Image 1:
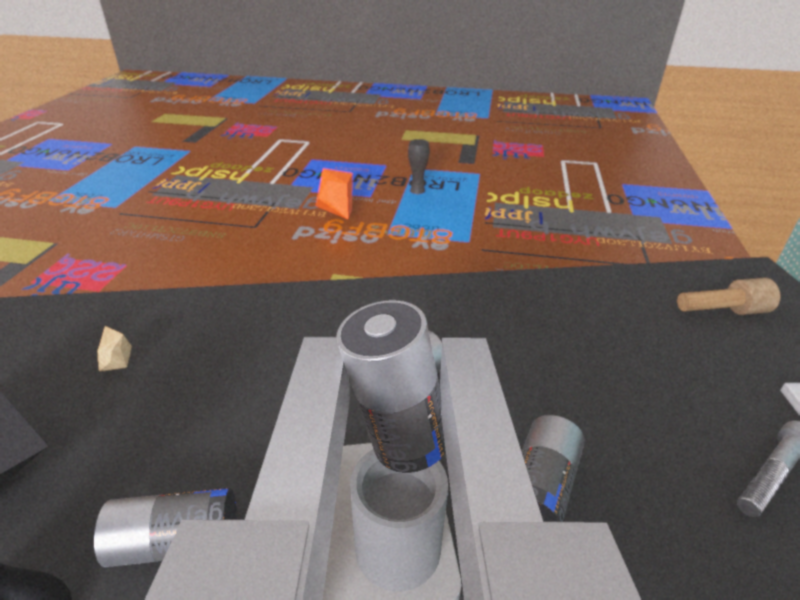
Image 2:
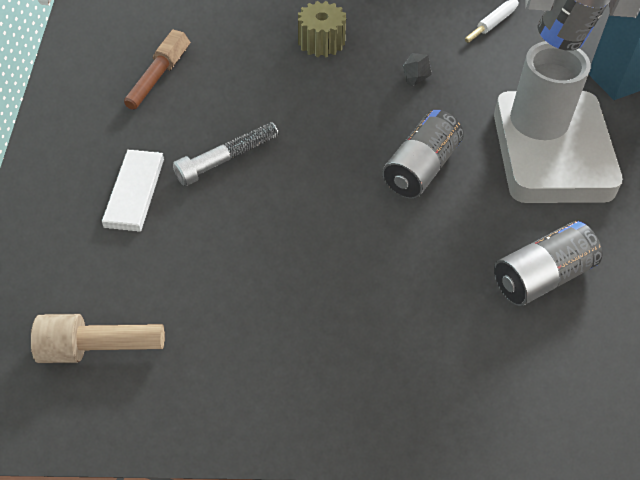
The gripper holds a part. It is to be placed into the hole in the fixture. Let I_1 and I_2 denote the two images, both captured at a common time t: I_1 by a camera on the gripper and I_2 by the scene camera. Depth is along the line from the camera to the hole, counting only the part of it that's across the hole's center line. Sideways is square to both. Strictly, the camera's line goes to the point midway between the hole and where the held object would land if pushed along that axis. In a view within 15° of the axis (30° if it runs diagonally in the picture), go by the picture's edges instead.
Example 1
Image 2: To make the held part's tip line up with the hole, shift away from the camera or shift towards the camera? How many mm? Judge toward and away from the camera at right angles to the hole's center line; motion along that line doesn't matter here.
away, 3.1 mm

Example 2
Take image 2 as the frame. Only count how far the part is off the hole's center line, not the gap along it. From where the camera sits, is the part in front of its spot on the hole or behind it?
in front

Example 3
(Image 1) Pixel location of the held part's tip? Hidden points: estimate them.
(411, 440)

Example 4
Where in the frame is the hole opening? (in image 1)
(399, 482)

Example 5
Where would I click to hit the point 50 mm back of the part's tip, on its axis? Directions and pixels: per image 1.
(380, 327)

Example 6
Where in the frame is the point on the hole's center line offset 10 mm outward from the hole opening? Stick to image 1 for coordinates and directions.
(399, 465)

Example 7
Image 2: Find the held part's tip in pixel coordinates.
(560, 33)

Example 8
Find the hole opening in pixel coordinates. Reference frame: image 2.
(558, 61)

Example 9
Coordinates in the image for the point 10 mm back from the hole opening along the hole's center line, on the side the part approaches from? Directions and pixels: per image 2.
(562, 47)

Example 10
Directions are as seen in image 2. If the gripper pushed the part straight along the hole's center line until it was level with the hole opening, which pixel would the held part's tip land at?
(551, 63)

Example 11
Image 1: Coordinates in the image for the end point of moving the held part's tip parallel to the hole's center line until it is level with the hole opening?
(410, 477)

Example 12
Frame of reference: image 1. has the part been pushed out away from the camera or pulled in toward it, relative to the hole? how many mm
pushed out away from the camera, 2.3 mm

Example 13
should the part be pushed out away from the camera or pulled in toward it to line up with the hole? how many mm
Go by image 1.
pulled in toward the camera, 2.3 mm

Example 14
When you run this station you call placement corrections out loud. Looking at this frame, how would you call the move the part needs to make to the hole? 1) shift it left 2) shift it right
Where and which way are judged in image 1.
1

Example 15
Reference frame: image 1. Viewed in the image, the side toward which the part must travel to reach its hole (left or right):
Left
